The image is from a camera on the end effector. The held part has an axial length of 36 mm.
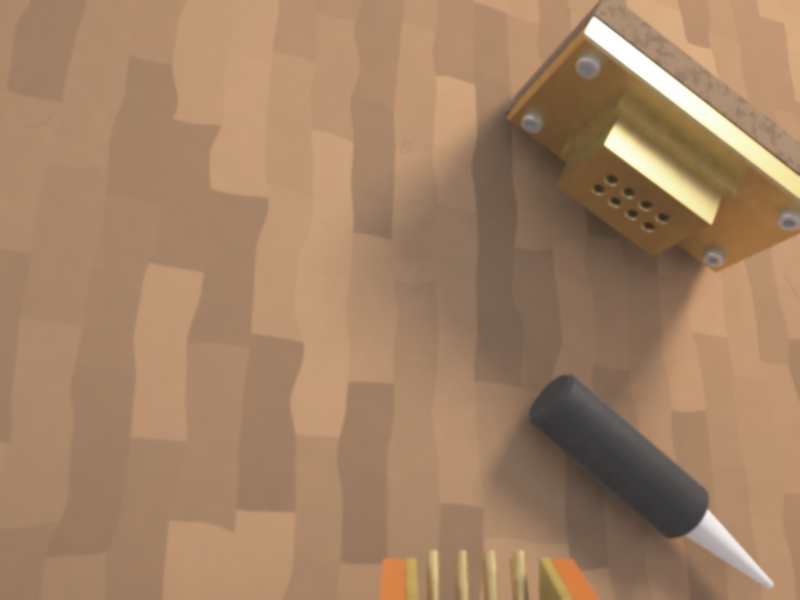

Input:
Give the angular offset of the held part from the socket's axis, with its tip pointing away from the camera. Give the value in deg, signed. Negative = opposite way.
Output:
+4
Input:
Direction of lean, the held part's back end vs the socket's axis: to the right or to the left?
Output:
Right
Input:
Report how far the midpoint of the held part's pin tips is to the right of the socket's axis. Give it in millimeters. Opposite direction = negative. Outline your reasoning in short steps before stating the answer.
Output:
Tip at (474, 555), socket at (630, 204)
Gap along the axis ≈ 89.1 mm
Pushed straight in, it lands at (632, 202)
Its miss has a component of 1.6 px to the right
Scale that way ≈ 4.41 px/mm
Offset = 1.6 / 4.41 = 0.4 mm
Answer: +0.4
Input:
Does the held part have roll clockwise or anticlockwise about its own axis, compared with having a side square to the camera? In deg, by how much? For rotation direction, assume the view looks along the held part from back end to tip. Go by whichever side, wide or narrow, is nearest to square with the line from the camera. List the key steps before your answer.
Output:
Across its tip, its midline runs from (428, 555) to (521, 555)
Square to the camera, that would run from (428, 557) to (521, 554)
So it's rolled about 6° clockwise
Answer: 6° clockwise
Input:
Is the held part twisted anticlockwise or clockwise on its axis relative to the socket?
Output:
Anticlockwise
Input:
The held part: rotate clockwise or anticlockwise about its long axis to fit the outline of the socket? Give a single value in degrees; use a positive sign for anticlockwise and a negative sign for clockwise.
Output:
-24
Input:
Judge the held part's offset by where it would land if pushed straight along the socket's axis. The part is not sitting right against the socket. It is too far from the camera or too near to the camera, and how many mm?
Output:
Too near to the camera, by 0.9 mm.
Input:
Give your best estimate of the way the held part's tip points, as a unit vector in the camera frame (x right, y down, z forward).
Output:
[0.00, -0.83, 0.55]
